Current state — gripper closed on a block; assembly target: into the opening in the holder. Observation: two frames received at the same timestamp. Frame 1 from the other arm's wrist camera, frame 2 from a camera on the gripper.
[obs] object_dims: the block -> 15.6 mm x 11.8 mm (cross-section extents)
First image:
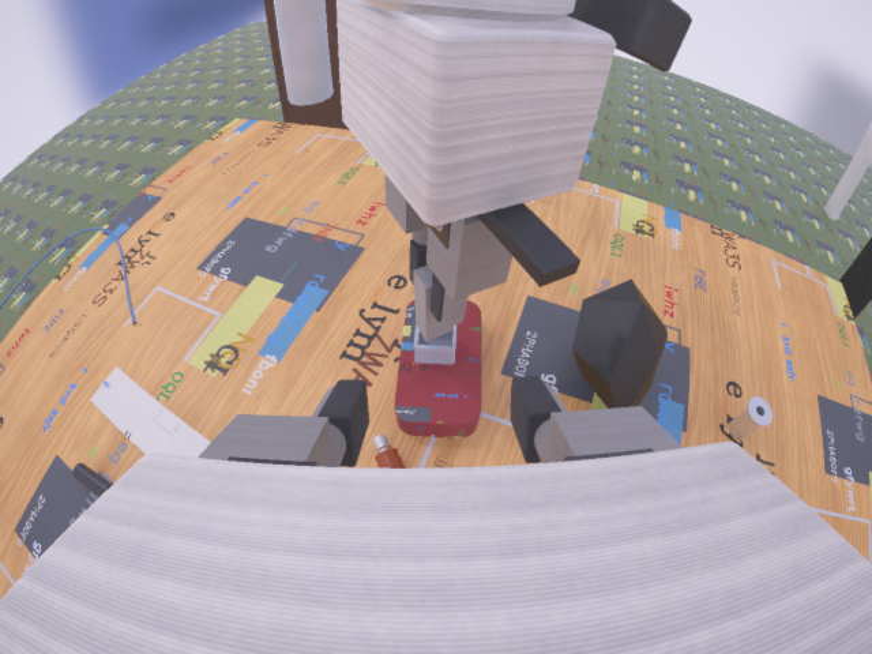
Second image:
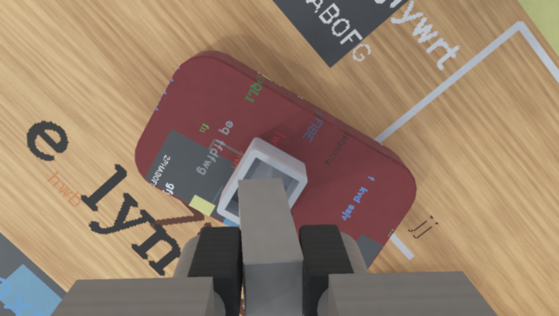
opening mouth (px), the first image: (435, 334)
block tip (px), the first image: (434, 327)
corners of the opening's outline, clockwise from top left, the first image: (419, 323), (453, 324), (452, 346), (417, 344)
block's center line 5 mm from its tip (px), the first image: (434, 322)
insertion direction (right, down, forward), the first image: [-0.03, 0.61, 0.79]
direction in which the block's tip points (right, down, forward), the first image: [-0.03, 0.52, 0.85]
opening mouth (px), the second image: (261, 195)
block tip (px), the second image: (260, 204)
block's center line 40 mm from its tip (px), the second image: (272, 282)
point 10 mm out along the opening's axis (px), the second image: (260, 208)
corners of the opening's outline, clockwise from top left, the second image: (255, 157), (299, 181), (267, 233), (224, 209)
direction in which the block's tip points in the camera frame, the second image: [-0.09, -0.32, 0.94]
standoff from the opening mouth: 6.0 mm
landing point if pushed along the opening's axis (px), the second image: (260, 197)
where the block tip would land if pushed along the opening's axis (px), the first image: (434, 334)
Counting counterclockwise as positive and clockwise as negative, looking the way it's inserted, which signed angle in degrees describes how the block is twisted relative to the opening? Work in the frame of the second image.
31°
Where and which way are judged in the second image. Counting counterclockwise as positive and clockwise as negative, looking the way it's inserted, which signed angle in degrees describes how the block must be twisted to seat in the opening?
-31°
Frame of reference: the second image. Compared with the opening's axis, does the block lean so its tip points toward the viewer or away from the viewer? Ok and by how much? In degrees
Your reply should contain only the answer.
toward, 2 degrees
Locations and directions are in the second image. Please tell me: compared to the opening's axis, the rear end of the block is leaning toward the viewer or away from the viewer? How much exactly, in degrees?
away, 2 degrees
